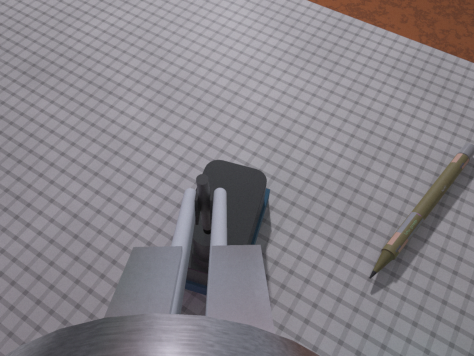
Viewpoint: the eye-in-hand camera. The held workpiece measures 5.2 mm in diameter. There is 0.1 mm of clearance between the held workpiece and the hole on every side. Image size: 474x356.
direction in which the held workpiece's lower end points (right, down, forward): [0.00, 0.52, 0.85]

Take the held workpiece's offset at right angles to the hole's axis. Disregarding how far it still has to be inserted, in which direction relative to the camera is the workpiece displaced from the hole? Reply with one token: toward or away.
toward
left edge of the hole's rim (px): (203, 230)
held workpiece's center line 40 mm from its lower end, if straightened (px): (202, 184)
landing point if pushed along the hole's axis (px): (208, 232)

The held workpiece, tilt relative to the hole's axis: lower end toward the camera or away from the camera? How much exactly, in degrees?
0°
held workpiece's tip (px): (207, 225)
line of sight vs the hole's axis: 25°
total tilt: 0°
